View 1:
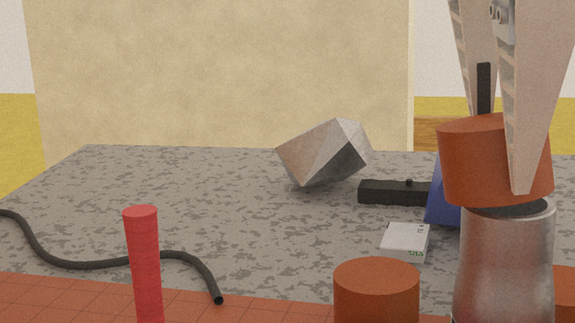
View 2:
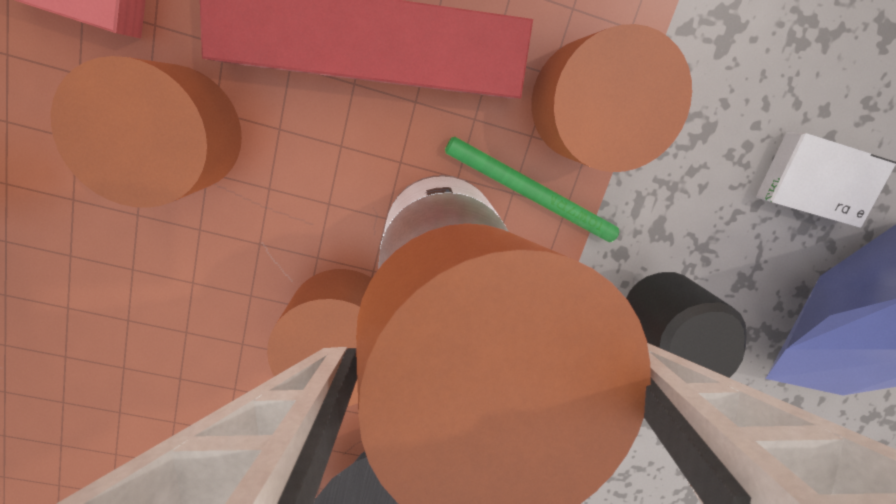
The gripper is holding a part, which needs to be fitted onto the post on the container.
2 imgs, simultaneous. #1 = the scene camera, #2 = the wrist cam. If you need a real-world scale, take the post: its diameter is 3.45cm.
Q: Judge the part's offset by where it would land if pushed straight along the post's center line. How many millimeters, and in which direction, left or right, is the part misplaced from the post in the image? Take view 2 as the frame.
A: 0.8 mm, right

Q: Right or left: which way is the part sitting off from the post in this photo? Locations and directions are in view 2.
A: right

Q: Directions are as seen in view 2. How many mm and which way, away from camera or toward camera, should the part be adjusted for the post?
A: 3.6 mm away from the camera.

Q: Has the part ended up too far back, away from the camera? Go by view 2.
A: No

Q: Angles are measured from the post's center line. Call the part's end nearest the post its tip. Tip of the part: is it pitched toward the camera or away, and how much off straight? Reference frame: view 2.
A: Away, 5.9°

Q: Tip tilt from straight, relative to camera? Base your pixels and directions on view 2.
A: 5.9° away from the camera.

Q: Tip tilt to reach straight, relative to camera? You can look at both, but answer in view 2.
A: 5.9° toward the camera.

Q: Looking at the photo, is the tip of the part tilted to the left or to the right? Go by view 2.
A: To the left.
